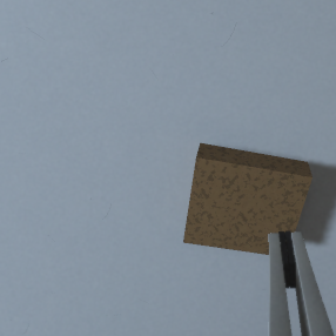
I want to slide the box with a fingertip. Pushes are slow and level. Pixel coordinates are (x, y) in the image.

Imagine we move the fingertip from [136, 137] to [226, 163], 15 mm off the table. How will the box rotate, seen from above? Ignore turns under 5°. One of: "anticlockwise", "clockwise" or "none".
clockwise
